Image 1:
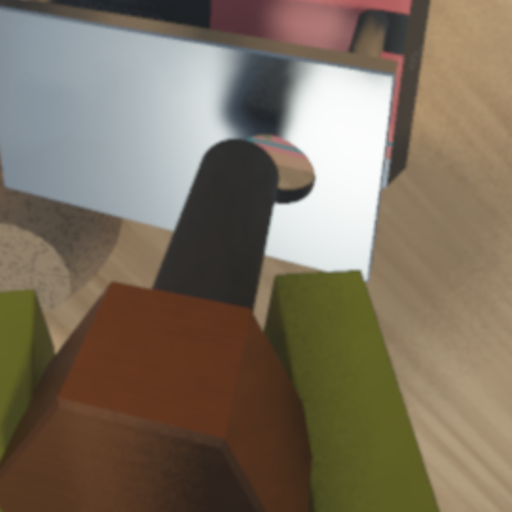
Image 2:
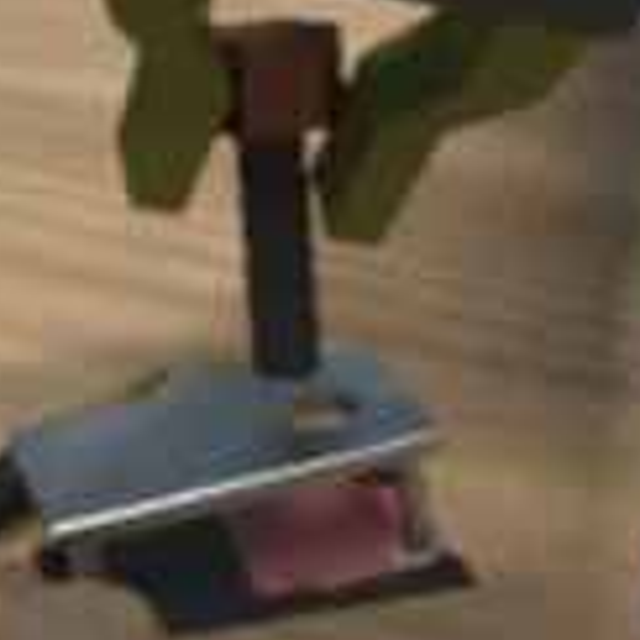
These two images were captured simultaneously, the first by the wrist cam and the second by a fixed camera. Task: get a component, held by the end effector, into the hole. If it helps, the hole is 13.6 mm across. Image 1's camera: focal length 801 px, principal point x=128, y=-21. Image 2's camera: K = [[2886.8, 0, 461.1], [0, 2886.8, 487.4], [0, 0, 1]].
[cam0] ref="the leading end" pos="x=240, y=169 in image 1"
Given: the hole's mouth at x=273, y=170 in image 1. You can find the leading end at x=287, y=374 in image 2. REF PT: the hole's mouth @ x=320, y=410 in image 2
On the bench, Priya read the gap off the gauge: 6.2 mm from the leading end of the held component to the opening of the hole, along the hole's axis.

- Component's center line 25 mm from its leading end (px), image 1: x=210, y=273
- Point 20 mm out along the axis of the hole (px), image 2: x=304, y=306
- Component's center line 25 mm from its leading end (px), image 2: x=277, y=233
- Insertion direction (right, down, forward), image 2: [0.11, 0.87, 0.47]
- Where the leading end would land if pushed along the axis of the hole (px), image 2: x=292, y=406
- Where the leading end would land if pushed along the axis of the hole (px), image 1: x=250, y=145
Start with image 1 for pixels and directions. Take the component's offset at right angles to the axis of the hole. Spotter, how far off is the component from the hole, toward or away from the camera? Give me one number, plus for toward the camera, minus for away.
+3.0 mm
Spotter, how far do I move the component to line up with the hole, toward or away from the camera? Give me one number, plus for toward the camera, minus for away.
-3.0 mm
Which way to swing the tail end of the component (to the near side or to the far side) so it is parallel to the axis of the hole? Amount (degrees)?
11° to the far side
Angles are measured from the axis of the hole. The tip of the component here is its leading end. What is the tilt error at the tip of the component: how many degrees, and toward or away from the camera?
11° away from the camera
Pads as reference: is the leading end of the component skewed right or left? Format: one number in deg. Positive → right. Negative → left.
17
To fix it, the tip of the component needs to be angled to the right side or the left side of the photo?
It needs to be angled to the right side.
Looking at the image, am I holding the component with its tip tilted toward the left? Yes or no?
Yes
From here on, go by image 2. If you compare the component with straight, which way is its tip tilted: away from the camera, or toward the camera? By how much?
Toward the camera, 11 degrees
